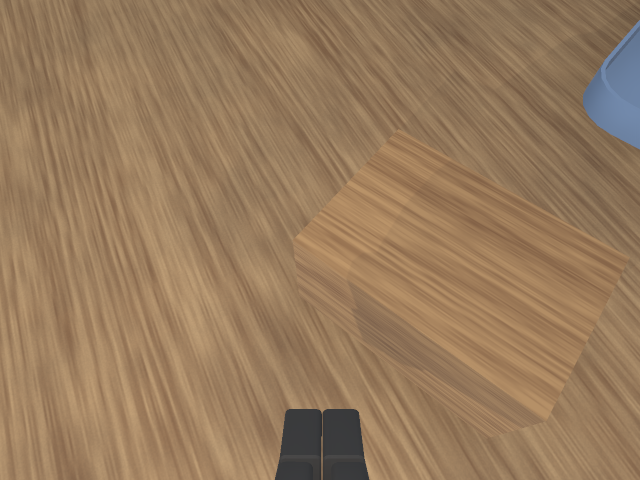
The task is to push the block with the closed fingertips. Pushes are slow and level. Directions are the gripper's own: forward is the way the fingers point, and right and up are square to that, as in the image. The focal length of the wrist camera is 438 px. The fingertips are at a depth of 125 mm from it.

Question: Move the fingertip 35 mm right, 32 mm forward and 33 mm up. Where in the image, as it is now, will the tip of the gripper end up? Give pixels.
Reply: [424, 293]

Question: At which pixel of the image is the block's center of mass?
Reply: [441, 279]

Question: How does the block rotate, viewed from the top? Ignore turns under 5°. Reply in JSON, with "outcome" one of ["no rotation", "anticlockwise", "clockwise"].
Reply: {"outcome": "no rotation"}

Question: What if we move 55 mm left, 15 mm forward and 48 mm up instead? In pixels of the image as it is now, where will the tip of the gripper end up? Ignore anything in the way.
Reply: [132, 265]

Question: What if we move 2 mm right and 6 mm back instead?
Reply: [328, 457]

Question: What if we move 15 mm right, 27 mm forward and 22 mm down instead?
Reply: [364, 440]
